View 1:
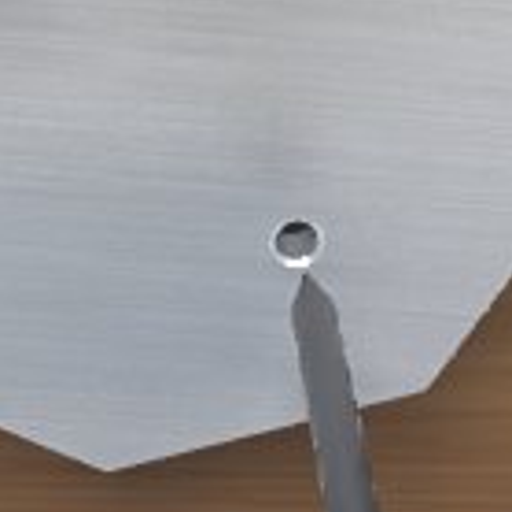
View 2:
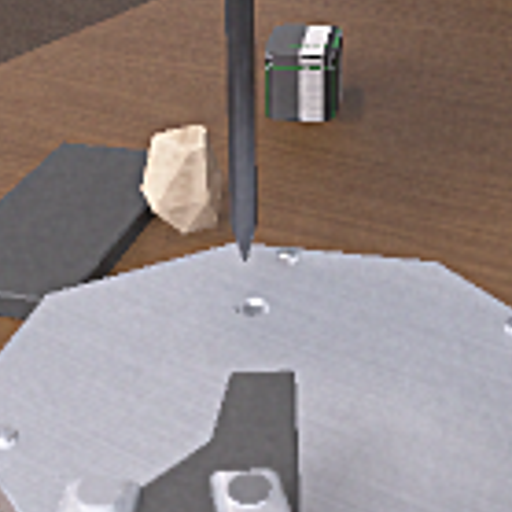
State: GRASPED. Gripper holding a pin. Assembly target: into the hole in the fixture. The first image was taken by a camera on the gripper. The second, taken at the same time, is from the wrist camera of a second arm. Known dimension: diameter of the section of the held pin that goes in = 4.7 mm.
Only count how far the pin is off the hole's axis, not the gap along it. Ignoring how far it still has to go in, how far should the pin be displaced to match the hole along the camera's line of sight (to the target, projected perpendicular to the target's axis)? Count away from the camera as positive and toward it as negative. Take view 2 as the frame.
+2 mm
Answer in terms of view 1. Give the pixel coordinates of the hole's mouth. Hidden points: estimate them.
x=297, y=243
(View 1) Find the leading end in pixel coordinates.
x=306, y=274
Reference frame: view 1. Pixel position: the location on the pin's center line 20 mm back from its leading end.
x=327, y=384
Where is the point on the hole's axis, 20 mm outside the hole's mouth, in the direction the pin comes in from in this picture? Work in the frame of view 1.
x=316, y=343
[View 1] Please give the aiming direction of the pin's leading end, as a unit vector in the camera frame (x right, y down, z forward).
[-0.02, -0.53, 0.85]
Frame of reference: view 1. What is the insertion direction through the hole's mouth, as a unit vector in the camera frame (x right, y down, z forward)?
[-0.02, -0.53, 0.85]
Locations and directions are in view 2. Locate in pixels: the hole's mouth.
x=252, y=307
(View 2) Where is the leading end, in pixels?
x=244, y=260
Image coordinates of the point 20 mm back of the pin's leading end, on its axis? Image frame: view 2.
x=242, y=152
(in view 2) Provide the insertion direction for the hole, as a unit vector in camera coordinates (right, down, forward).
[0.01, 0.92, 0.40]
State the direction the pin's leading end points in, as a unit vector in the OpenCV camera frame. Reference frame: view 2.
[0.00, 0.92, 0.40]
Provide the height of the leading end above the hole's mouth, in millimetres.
11
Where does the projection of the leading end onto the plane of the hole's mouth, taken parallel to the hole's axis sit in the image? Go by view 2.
x=246, y=313
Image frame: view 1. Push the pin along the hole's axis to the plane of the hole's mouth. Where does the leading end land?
x=296, y=224
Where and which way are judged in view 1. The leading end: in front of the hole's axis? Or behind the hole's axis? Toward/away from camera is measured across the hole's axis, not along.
in front
